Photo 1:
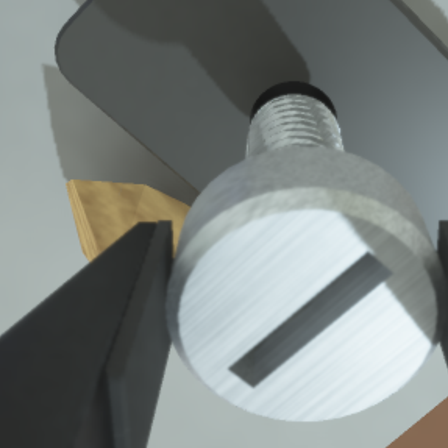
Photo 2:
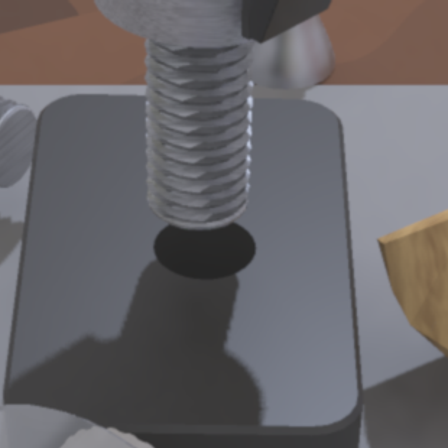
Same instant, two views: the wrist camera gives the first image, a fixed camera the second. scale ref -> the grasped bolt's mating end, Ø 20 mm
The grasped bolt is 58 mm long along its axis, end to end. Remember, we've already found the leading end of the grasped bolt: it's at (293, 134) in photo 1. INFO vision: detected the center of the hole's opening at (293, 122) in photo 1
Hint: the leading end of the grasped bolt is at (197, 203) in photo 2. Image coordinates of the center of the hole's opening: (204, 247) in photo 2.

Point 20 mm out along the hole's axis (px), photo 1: (294, 160)
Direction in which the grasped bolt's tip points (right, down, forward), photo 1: [-0.02, -0.33, 0.94]
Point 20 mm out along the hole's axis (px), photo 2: (205, 163)
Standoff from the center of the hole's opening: 11.7 mm
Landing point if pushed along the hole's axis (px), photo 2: (197, 251)
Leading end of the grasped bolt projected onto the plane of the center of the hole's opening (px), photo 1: (293, 114)

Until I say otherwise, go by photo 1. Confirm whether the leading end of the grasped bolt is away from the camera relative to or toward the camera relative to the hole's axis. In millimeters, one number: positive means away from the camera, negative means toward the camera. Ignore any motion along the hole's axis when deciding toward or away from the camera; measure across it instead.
-2.0

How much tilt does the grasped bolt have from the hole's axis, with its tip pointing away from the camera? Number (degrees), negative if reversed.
-2
